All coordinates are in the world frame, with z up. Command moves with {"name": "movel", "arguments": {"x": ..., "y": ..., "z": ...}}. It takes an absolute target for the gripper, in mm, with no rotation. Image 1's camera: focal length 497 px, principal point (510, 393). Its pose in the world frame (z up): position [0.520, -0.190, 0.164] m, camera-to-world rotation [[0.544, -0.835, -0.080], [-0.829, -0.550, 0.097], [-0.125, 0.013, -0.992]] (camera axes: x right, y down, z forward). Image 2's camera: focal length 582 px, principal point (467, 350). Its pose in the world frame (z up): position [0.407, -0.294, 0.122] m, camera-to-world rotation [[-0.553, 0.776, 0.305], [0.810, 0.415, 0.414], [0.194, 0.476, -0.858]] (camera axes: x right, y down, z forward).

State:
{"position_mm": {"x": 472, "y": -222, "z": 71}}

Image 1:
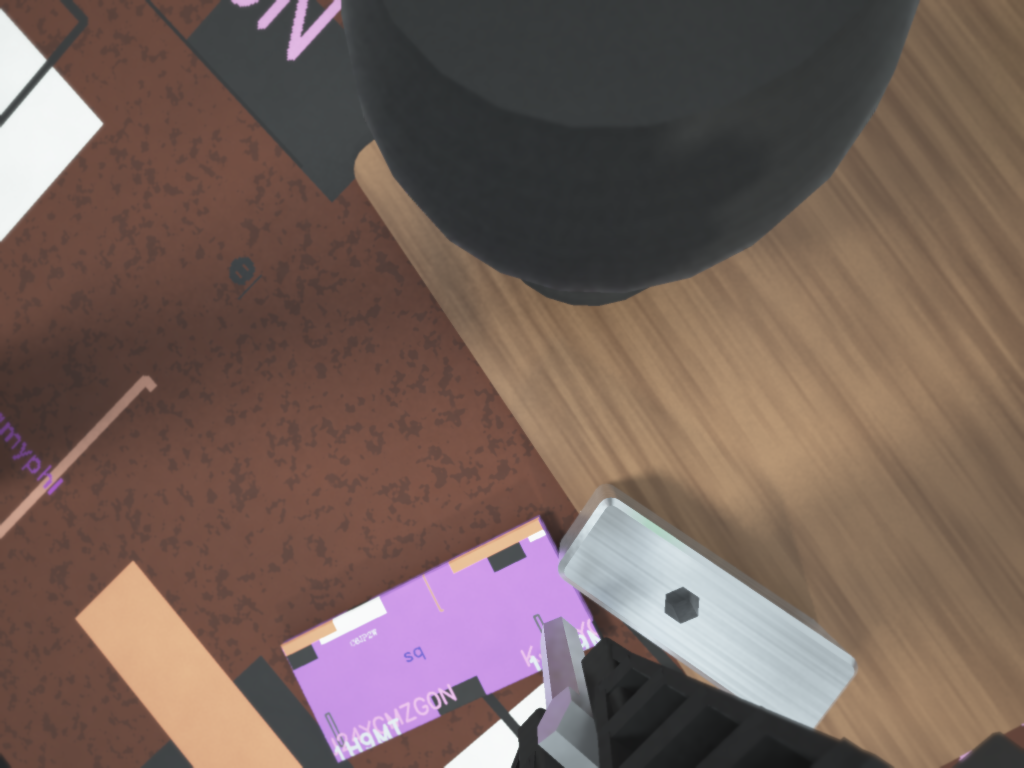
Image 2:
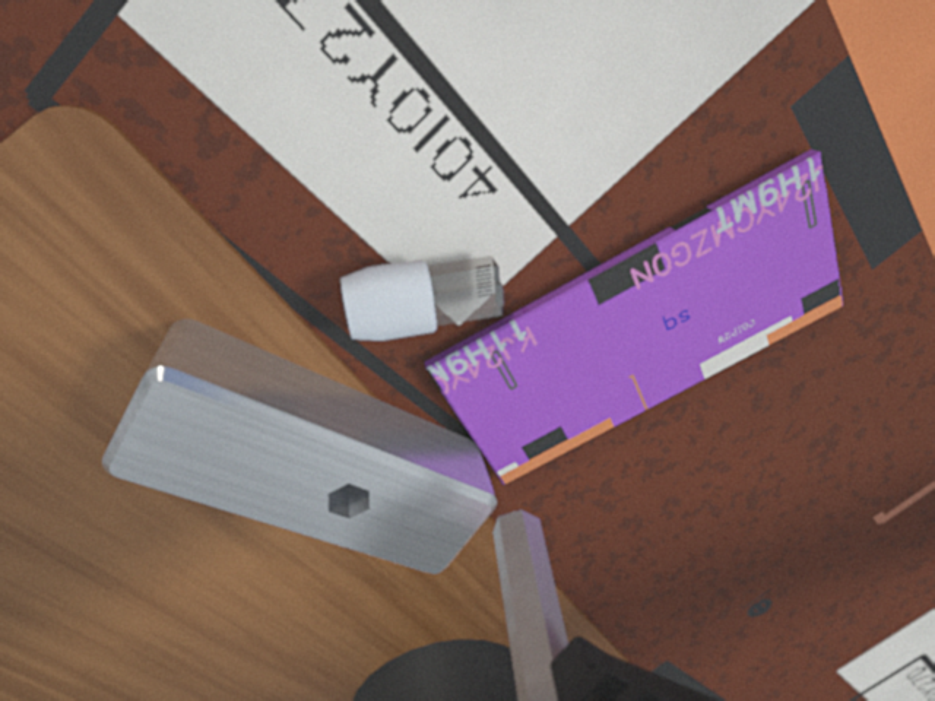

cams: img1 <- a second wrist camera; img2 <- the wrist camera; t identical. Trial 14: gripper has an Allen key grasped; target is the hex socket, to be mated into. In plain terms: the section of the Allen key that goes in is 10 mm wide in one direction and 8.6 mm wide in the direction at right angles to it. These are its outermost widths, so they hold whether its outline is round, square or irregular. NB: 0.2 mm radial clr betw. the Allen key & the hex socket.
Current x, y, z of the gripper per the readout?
{"x": 472, "y": -222, "z": 71}

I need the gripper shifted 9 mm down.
{"name": "movel", "arguments": {"x": 472, "y": -222, "z": 62}}
